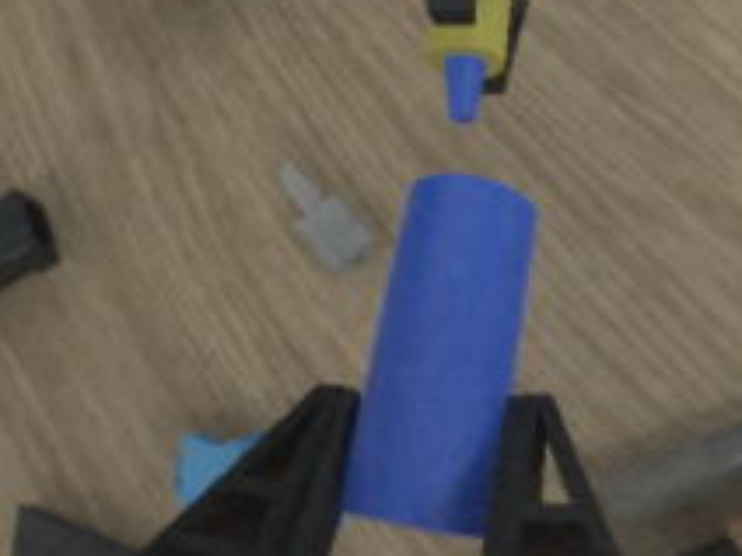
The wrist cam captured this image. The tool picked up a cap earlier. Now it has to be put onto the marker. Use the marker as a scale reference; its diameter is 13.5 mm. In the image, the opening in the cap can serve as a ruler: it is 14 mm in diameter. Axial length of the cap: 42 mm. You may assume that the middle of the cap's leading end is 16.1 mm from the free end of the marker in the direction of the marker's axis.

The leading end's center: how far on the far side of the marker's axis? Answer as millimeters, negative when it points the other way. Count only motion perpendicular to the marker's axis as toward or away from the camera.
-12
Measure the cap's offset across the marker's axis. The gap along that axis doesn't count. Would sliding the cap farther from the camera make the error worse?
No
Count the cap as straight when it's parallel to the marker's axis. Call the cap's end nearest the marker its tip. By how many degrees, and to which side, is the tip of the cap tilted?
9° to the right
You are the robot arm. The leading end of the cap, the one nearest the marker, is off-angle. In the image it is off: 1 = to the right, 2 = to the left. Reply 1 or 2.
1
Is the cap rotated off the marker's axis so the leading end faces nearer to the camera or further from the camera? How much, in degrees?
11 degrees further
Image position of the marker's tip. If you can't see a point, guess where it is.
[462, 119]
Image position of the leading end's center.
[473, 204]
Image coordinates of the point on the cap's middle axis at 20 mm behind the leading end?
[445, 350]
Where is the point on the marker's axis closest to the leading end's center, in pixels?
[457, 224]
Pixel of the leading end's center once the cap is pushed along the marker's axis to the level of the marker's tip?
[478, 90]
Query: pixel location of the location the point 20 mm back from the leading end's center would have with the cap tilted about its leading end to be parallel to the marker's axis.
[471, 358]
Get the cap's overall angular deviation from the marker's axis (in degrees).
14
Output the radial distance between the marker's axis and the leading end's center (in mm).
12
